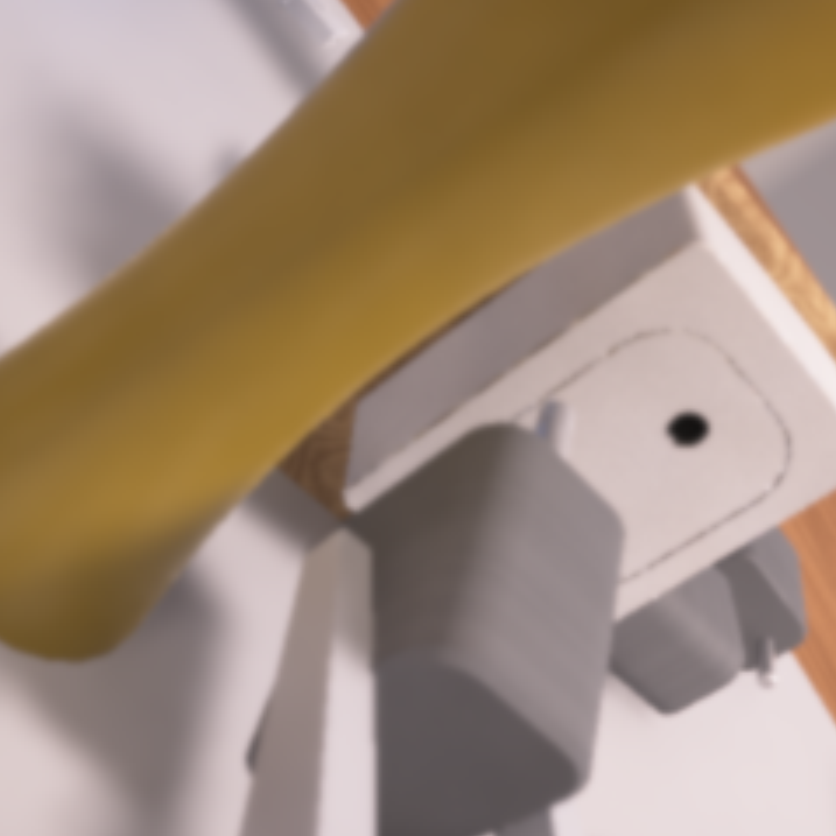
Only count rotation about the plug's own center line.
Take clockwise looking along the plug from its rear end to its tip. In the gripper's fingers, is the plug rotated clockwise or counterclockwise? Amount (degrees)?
Counterclockwise, 3.5 degrees

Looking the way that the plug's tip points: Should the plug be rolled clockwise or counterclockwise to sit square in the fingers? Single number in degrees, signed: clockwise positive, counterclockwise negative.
3.5

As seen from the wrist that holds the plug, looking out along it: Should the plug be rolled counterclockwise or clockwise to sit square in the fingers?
Clockwise
